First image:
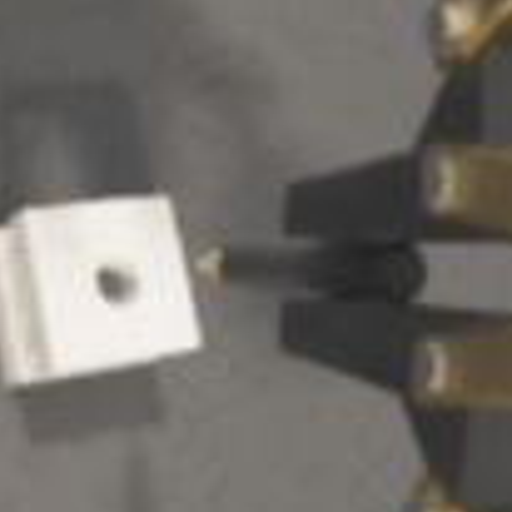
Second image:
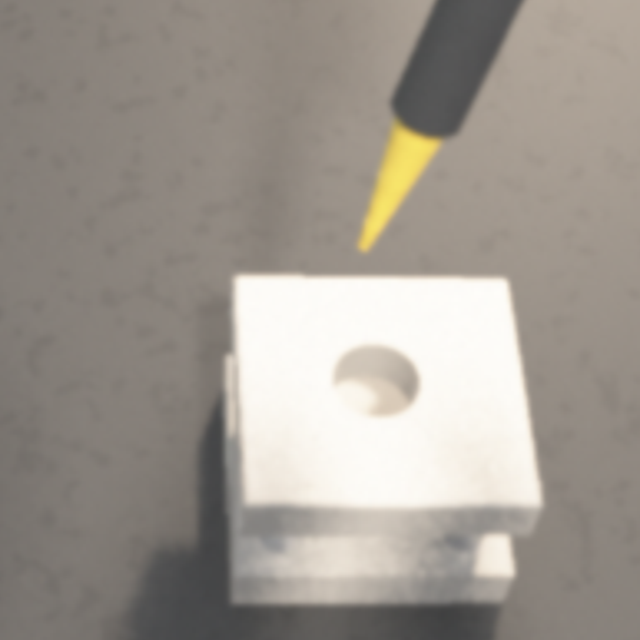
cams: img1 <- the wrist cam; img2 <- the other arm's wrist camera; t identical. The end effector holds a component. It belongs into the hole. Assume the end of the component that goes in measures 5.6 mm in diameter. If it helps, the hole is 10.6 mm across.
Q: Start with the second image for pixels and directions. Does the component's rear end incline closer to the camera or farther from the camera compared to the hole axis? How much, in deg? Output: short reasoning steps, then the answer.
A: If it were straight, the component would be seen about 39° from end-on
It's seen about 54° from end-on
Its rear end leans 54 - 39 = 15° farther from the camera, so its tip points closer to the camera
Answer: farther, 15°

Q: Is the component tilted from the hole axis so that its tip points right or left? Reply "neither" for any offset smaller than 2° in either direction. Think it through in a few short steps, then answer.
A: Tip at (363, 246)
30 mm back along its center line: (472, 14)
If it were straight, that would be at (402, 44)
The difference has a component of 62.5 px right
At about 10.77 px/mm, that's 62.5 / 10.77 = 5.8 mm
Its rear end leans asin(5.8 / 30) = 11° that way, so its tip points left
Answer: left
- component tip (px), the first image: (200, 263)
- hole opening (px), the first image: (118, 282)
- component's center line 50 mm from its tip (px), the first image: (320, 268)
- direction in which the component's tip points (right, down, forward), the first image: [-0.17, -0.04, 0.99]
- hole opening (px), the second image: (376, 380)
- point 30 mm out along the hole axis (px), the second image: (413, 217)
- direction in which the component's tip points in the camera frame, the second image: [-0.32, 0.71, 0.62]
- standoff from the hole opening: 23.2 mm
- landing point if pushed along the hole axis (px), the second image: (339, 369)
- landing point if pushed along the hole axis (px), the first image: (138, 287)

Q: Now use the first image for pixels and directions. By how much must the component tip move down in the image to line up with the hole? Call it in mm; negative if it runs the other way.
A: -2.3

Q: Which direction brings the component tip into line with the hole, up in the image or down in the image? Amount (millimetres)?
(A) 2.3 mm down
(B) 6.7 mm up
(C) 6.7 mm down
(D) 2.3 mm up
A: D
